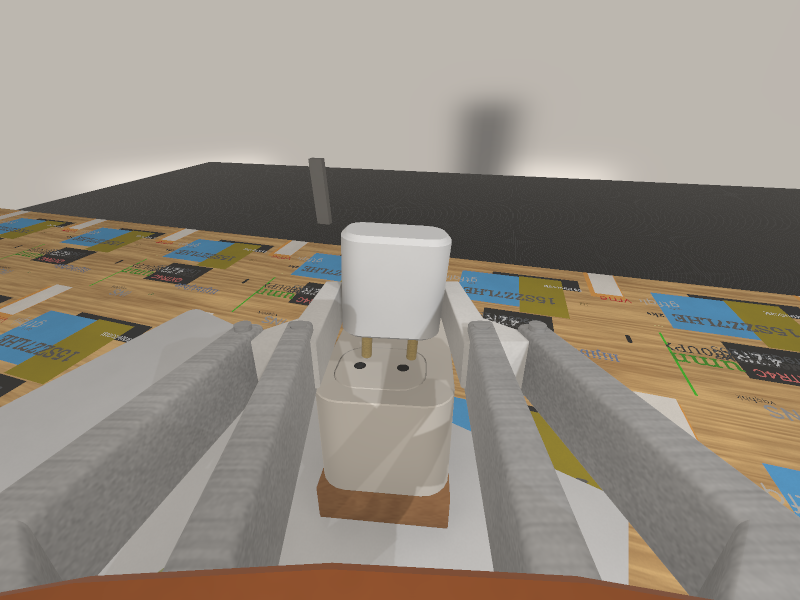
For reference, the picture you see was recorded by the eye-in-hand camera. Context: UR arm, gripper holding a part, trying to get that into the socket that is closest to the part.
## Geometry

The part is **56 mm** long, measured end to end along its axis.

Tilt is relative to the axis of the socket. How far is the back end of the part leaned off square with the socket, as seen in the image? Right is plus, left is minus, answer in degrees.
3°
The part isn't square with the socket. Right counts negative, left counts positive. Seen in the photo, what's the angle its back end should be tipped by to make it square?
3°
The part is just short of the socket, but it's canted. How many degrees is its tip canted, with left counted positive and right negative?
+3°
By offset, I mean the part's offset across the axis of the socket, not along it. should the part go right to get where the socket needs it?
no
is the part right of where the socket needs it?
yes
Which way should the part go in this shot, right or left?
It should go left.
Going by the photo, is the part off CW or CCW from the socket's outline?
It's off 5° CCW.
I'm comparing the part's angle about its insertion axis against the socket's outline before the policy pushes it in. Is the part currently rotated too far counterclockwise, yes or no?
Yes.
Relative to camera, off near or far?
Near
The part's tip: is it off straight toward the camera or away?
Away, by 6°.
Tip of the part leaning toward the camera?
No
